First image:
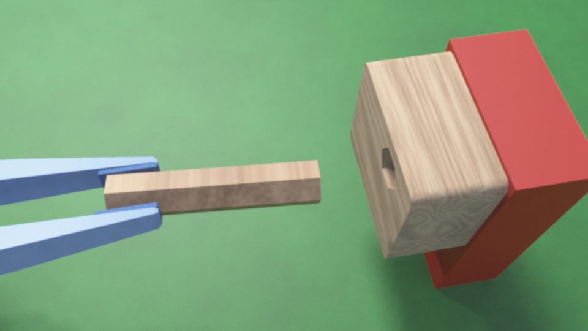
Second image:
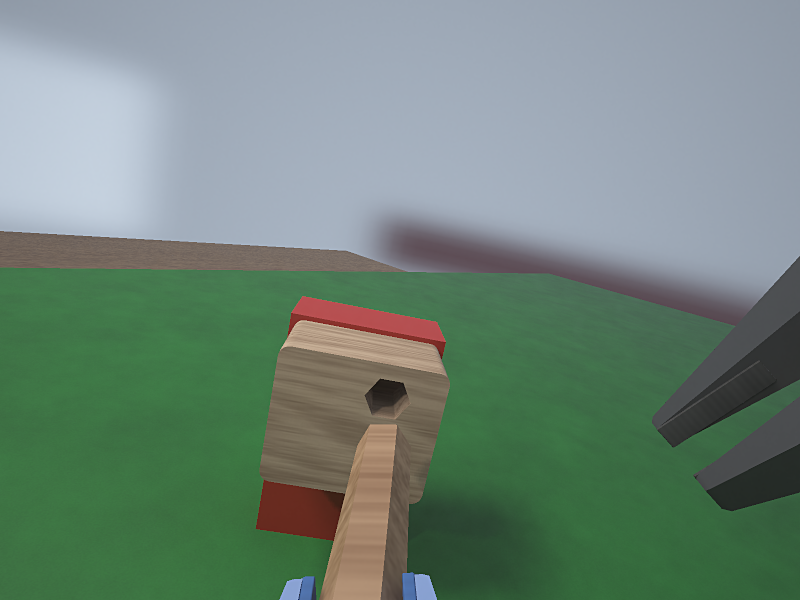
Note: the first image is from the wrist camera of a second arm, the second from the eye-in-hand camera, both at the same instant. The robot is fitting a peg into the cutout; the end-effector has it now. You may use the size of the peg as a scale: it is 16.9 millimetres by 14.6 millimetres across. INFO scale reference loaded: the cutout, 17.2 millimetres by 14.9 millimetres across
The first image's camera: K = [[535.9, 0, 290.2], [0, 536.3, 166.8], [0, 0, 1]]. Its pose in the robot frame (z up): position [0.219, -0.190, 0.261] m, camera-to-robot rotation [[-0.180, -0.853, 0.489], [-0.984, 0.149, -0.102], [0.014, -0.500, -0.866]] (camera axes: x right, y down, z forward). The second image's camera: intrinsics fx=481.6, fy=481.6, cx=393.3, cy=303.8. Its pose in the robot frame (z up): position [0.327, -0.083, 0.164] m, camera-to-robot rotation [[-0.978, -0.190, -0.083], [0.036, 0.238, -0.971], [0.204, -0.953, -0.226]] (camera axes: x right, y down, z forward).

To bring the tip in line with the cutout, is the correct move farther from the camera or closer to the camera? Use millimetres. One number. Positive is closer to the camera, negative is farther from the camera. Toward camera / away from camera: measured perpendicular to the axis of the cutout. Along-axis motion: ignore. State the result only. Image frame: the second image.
+4

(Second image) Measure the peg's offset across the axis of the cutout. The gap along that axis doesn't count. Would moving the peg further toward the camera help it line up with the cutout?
Yes

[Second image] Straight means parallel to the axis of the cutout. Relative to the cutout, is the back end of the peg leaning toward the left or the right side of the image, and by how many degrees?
Toward the left side, 5 degrees

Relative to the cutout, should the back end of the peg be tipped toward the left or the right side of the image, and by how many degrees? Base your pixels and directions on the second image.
Toward the right side, 5 degrees

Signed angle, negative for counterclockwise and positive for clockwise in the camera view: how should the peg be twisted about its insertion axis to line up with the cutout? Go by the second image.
13°

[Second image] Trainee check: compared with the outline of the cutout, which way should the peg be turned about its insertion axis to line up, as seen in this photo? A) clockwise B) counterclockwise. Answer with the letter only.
A

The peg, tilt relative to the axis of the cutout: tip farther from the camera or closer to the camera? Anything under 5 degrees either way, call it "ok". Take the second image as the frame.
ok

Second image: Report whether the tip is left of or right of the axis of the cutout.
Left

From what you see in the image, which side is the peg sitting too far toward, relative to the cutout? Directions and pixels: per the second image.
The left
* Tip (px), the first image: (318, 182)
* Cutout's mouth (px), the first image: (388, 168)
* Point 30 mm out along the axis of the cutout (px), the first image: (307, 180)
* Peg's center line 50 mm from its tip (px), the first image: (181, 192)
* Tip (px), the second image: (383, 446)
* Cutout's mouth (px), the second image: (387, 399)
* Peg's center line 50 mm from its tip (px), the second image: (367, 564)
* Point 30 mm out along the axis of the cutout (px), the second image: (389, 441)
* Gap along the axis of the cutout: 26 mm
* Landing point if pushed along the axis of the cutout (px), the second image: (382, 409)
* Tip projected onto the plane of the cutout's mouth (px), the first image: (385, 171)
